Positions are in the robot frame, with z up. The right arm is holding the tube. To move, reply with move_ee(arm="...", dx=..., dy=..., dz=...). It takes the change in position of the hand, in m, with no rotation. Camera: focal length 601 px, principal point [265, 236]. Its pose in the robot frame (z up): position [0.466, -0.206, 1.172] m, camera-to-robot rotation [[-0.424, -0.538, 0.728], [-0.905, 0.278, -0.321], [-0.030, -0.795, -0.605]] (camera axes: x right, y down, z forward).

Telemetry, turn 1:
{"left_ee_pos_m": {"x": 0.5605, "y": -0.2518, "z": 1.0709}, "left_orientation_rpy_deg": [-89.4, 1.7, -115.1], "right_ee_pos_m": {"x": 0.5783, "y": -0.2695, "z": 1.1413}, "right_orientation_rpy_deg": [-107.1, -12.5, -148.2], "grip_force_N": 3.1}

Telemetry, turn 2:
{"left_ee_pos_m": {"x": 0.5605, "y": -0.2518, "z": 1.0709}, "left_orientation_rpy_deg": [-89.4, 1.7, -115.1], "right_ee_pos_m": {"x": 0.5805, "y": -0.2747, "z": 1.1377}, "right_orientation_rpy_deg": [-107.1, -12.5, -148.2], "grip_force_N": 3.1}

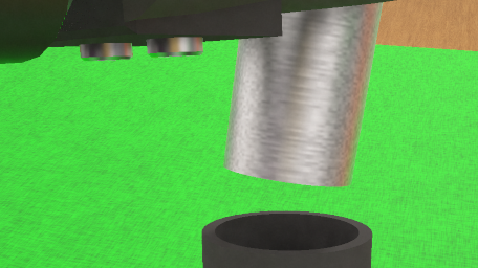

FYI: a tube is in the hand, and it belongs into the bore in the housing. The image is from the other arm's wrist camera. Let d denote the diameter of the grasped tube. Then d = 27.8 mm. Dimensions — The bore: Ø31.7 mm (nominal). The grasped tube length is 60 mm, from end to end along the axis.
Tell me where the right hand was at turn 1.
{"x": 0.5783, "y": -0.2695, "z": 1.1413}

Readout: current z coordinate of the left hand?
1.0709

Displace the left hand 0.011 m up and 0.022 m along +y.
move_ee(arm="left", dx=0.0000, dy=0.0220, dz=0.0110)
